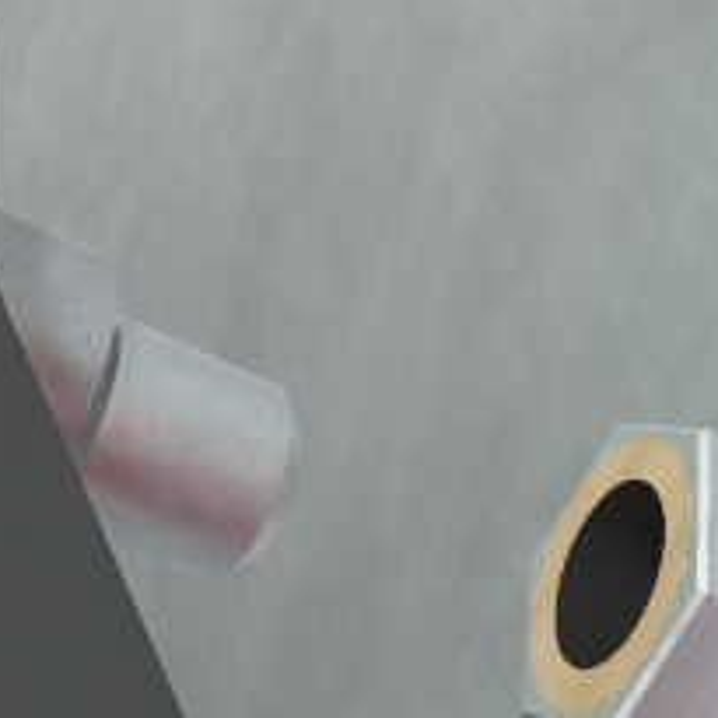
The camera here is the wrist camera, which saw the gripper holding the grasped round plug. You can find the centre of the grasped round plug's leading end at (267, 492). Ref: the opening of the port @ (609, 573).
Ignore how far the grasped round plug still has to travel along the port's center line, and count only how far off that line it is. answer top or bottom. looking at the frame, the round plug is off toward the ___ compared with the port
bottom
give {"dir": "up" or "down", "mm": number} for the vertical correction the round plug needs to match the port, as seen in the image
{"dir": "up", "mm": 4}
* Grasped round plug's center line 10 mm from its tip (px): (110, 422)
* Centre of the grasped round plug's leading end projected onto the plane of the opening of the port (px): (605, 652)
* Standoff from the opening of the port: 22 mm
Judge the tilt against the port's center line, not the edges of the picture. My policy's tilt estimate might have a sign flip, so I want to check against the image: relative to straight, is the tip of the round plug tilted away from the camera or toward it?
The tip is tilted away from the camera.
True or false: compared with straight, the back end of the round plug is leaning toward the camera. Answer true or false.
true
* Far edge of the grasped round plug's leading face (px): (244, 480)
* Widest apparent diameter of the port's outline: 200 px
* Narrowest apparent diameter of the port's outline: 93 px
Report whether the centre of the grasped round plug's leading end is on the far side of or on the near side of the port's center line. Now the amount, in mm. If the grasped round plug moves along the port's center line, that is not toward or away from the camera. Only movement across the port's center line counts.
3 mm to the near side
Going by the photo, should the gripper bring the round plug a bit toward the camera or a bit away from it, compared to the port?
A bit away from the camera, 3 mm.
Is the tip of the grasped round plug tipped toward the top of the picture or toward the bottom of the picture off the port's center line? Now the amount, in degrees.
1.5° up
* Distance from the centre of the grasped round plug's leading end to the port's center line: 5 mm
